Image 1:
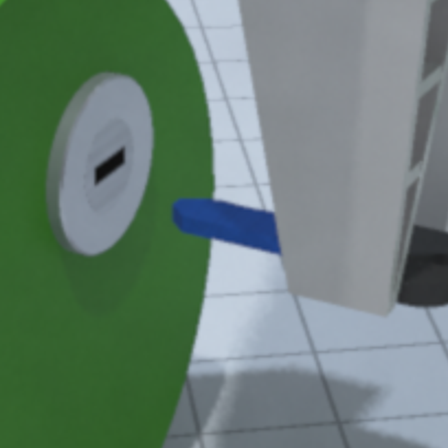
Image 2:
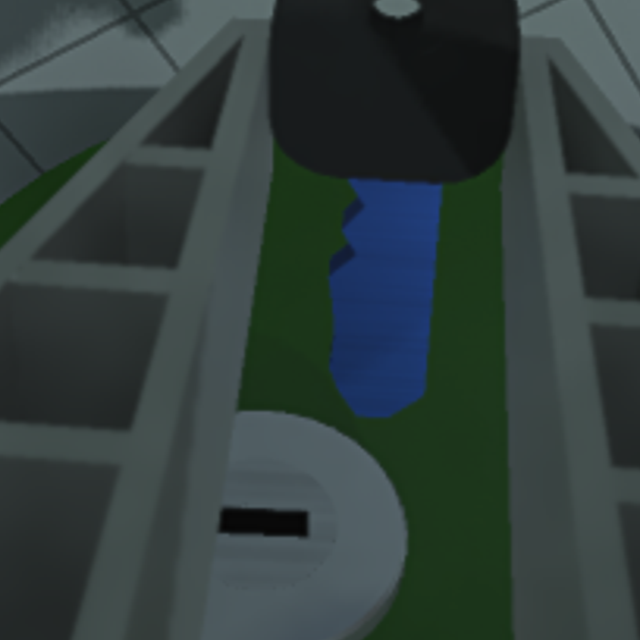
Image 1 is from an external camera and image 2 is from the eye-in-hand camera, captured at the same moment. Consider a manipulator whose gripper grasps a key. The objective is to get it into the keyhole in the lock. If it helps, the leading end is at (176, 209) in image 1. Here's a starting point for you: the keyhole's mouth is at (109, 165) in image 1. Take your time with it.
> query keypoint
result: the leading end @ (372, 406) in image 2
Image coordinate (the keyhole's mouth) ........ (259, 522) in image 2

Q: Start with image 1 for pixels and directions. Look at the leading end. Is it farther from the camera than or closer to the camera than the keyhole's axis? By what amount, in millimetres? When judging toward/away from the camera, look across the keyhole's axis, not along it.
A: Closer, 8.3 mm
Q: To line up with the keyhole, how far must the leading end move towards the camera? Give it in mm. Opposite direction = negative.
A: -8.3
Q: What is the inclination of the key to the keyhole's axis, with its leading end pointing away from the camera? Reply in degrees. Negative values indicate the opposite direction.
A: -3
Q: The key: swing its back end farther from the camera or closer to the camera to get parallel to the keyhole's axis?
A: Closer
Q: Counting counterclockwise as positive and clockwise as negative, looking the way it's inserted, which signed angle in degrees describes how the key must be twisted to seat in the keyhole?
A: 4°
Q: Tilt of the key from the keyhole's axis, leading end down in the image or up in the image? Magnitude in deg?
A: Up, 1 degree
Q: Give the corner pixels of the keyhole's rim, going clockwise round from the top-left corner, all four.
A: (93, 168), (124, 145), (124, 163), (94, 186)
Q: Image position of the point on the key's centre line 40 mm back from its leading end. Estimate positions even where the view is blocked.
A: (435, 269)
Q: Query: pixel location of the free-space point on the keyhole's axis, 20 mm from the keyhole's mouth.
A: (226, 191)
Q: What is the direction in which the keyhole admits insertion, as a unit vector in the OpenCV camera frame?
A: [-0.92, -0.18, 0.36]
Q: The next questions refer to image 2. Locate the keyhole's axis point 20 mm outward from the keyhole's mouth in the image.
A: (268, 369)
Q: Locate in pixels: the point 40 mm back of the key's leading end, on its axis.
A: (396, 16)
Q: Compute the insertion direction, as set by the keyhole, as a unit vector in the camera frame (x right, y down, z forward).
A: [-0.07, 0.85, 0.52]
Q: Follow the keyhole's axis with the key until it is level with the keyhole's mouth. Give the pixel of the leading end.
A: (358, 529)
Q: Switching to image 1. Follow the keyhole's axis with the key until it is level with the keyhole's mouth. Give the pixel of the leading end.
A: (78, 187)
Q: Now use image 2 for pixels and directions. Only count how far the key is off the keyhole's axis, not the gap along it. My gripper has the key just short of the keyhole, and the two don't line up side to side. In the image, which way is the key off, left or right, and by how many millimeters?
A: Right, 9.3 mm
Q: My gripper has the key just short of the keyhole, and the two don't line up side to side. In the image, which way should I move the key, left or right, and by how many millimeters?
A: Left, 9.3 mm
